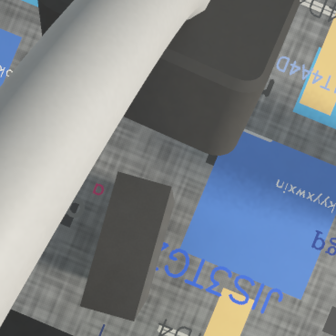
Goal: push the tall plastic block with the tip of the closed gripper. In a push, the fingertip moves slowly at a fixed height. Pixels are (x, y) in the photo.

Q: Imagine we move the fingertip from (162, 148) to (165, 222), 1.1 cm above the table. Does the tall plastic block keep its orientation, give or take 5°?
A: No
